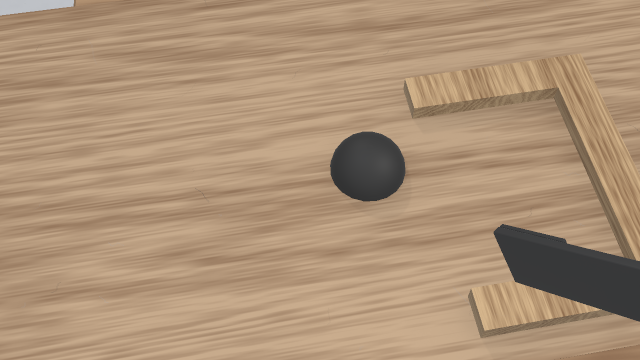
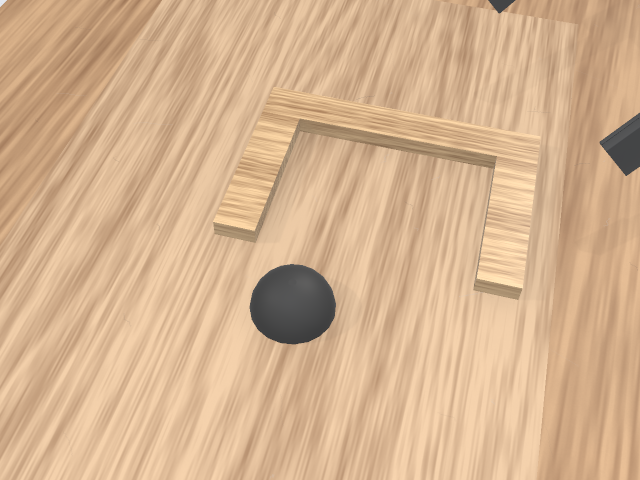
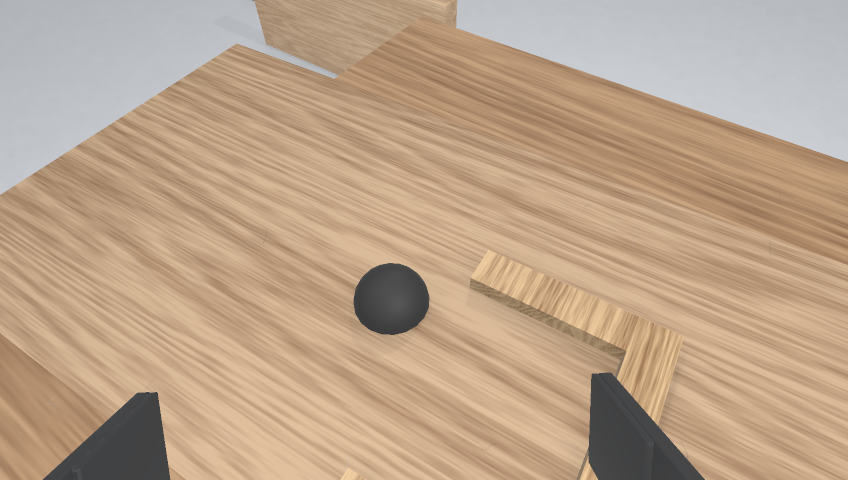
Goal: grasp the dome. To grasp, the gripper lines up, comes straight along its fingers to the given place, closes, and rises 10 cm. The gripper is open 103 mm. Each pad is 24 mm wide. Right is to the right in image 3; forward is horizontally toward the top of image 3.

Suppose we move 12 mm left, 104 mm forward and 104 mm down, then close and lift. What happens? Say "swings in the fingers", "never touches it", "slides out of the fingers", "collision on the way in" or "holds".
slides out of the fingers

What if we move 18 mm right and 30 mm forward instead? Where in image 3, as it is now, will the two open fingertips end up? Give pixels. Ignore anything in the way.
[262, 327] and [629, 312]

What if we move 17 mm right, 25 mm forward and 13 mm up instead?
[243, 318] and [647, 302]

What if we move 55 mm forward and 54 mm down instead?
[266, 338] and [526, 328]

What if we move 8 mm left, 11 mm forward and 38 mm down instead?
[202, 439] and [527, 425]

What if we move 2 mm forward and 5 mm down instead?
[174, 436] and [583, 417]

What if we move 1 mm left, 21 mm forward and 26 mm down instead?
[220, 393] and [551, 378]
